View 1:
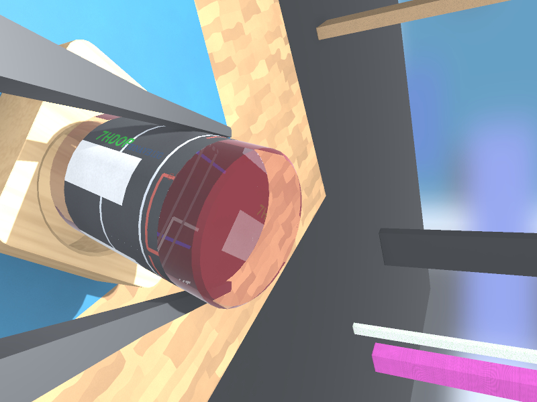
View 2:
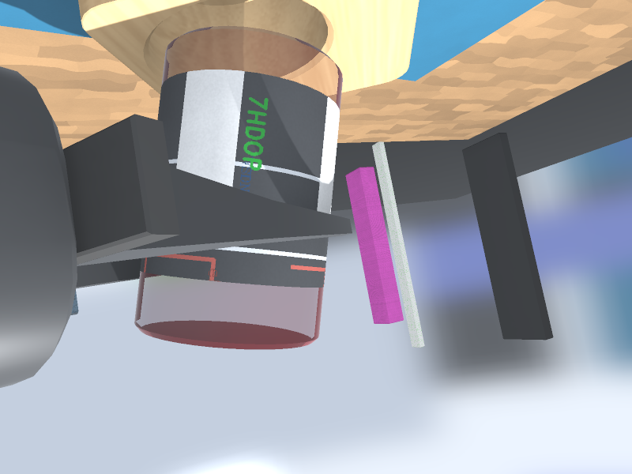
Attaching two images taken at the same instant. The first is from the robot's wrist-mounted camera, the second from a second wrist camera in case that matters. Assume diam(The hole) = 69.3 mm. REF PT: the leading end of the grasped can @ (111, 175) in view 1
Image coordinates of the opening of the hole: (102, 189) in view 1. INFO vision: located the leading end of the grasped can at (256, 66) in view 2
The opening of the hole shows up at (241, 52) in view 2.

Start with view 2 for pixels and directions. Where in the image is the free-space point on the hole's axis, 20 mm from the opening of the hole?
(250, 101)

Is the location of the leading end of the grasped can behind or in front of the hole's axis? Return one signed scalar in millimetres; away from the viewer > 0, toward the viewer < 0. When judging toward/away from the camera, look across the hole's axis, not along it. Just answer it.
-5.8

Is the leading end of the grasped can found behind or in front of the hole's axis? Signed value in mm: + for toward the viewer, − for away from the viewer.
5.8

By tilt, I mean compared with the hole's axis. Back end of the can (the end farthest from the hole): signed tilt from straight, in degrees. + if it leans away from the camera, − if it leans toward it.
4°

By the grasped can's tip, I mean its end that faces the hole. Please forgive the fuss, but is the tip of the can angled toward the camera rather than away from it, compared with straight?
Yes

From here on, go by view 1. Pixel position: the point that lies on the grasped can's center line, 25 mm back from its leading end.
(140, 186)

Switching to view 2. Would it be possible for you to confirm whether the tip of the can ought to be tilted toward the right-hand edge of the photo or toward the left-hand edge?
It ought to be tilted toward the left-hand edge.

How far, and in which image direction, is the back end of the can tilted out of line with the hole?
15° to the left

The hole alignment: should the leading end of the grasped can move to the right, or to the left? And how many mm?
4.6 mm left

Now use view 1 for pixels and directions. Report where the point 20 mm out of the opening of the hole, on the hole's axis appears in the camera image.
(128, 188)

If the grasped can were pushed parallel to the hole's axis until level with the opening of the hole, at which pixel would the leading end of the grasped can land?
(99, 175)

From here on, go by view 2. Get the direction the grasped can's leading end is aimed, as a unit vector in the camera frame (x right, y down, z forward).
[0.09, -0.99, 0.06]

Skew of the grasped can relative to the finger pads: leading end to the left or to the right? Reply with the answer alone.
right

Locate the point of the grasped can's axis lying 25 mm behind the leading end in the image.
(249, 131)

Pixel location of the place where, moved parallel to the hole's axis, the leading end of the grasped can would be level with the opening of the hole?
(252, 43)
